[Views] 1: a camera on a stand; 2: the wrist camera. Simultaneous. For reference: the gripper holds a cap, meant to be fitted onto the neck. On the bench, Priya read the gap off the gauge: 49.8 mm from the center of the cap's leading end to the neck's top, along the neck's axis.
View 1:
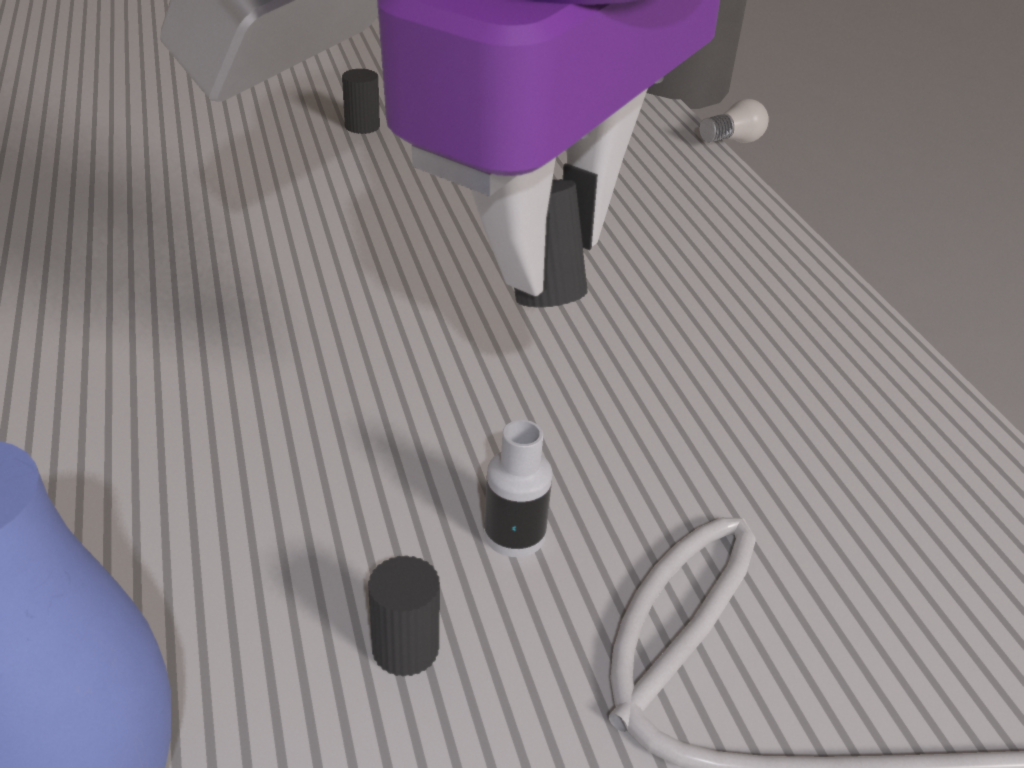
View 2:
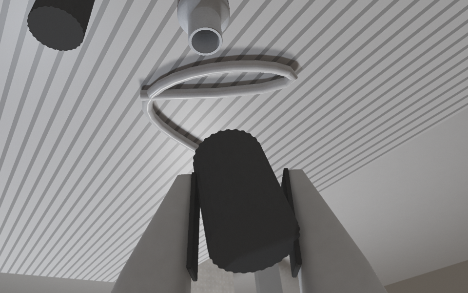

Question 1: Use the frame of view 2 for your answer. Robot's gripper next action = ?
Tilt the cap's back end 7° left and 19° to the far side, pivoting on its leading end. Shift the cap 4.1 mm left and 3.1 mm to the near side. Then guide it straight on.
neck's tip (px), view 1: [523, 432]
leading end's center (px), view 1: [551, 295]
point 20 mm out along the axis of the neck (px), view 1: [527, 382]
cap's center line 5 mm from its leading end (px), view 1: [549, 278]
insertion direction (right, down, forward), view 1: [-0.05, 0.77, 0.63]
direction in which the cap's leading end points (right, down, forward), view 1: [0.14, 0.91, 0.38]
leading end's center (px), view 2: [228, 159]
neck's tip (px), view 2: [205, 42]
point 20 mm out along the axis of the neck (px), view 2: [208, 79]
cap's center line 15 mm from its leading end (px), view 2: [239, 195]
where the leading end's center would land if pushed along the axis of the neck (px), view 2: [217, 48]
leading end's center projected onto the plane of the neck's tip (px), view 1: [538, 430]
